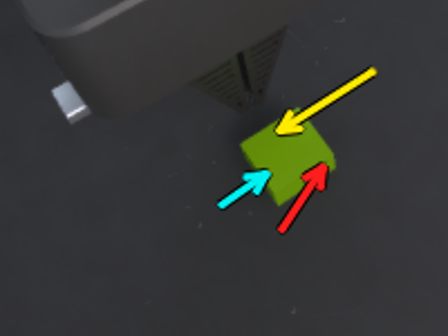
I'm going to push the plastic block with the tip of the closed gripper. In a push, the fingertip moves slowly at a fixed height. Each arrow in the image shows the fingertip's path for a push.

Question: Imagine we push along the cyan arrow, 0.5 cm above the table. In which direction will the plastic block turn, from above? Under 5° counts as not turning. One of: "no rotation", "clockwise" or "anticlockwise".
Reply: no rotation
